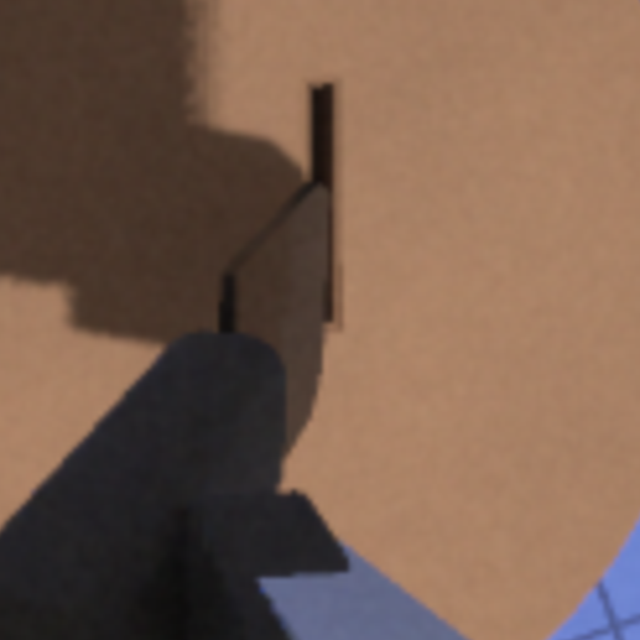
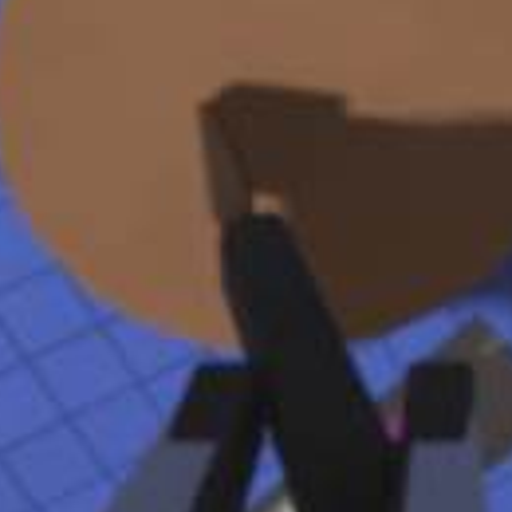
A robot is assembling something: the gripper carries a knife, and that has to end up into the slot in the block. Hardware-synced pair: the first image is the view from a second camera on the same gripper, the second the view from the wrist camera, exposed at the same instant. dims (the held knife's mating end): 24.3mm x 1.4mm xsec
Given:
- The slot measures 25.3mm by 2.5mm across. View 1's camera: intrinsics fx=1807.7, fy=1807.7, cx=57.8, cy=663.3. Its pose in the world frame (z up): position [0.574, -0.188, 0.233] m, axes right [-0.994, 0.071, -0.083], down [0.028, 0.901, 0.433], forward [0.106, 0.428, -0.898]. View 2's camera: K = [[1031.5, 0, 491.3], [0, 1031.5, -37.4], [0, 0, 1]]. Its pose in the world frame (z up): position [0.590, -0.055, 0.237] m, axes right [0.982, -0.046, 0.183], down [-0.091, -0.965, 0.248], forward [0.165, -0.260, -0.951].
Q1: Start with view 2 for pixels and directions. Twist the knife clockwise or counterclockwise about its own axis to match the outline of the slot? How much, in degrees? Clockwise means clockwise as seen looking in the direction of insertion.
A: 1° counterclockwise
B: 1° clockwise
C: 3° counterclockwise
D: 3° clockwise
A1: C
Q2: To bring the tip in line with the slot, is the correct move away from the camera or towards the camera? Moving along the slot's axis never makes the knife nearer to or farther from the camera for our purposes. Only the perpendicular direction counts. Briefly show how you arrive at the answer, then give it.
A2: Tip at (208, 143), slot at (213, 162)
Gap along the axis ≈ 5.4 mm
Pushed straight in, it lands at (210, 132)
Its miss has a component of 29.7 px towards the camera
Scale that way ≈ 4.57 px/mm
Offset = 29.7 / 4.57 = 6.5 mm
=> away
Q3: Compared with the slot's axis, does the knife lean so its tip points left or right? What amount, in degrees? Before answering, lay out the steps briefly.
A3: Tip at (208, 143)
50 mm back along its center line: (258, 266)
If it were straight, that would be at (182, 279)
The difference has a component of 72.4 px right
At about 6.66 px/mm, that's 72.4 / 6.66 = 10.9 mm
Its rear end leans asin(10.9 / 50) = 13° that way, so its tip points left
=> 13° left
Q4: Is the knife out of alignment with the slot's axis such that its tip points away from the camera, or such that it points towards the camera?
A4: away
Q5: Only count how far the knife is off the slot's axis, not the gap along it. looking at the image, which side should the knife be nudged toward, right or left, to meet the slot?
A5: right
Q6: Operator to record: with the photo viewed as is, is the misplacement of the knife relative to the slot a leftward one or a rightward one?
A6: Leftward
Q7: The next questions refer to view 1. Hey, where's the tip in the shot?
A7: (323, 283)
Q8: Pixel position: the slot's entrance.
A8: (321, 208)
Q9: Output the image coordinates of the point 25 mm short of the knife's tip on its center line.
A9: (275, 348)
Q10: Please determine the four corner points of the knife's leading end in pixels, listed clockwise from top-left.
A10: (323, 195), (329, 195), (323, 367), (316, 367)
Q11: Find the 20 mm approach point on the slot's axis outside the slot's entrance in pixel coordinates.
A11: (331, 251)
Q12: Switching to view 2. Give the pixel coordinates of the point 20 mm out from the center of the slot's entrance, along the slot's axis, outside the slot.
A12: (205, 209)
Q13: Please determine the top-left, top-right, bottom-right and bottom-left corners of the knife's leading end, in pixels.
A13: (203, 100), (206, 99), (213, 185), (209, 186)
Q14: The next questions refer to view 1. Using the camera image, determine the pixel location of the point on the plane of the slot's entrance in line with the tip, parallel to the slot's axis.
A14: (320, 271)
